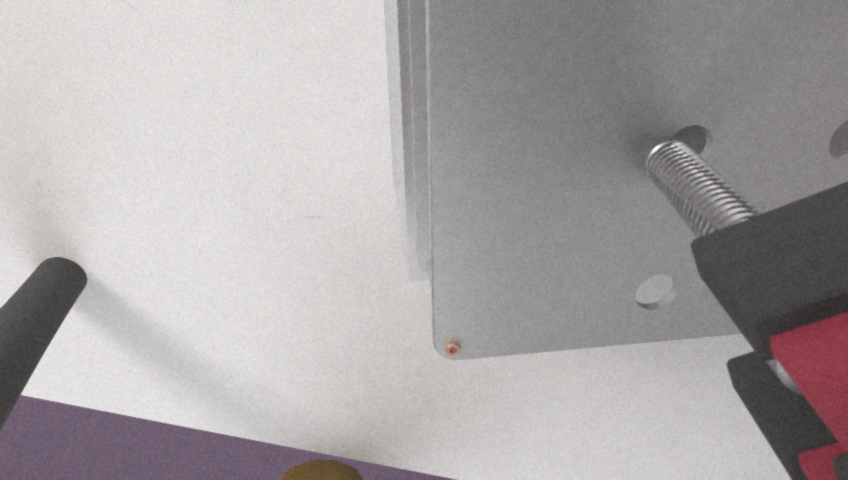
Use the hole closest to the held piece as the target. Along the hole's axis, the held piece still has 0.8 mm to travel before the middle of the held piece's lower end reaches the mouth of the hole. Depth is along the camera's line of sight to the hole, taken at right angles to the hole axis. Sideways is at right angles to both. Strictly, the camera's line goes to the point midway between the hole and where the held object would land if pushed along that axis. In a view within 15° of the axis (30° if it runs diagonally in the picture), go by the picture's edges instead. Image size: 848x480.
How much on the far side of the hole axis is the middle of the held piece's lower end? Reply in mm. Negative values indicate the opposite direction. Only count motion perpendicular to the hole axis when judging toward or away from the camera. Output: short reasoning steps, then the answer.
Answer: Tip at [668, 161], hole at [688, 149]
Gap along the axis ≈ 0.8 mm
Pushed straight in, it lands at [667, 160]
Its miss has a component of 7.9 px to the near side
Scale that way ≈ 3.35 px/mm
Offset = 7.9 / 3.35 = 2.4 mm
=> -2.4
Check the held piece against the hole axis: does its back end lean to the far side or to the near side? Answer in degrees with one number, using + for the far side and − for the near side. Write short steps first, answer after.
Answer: Tip at [668, 161]
30 mm back along its center line: [722, 218]
If it were straight, that would be at [738, 220]
The difference has a component of 11.8 px to the near side
At about 3.84 px/mm, that's 11.8 / 3.84 = 3.1 mm
Its back end leans asin(3.1 / 30) = 6° that way, so its tip points to the far side
=> -6
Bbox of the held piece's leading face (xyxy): [644, 139, 692, 183]
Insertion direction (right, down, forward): [-0.11, -0.51, 0.86]
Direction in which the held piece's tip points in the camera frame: [0.01, -0.50, 0.87]
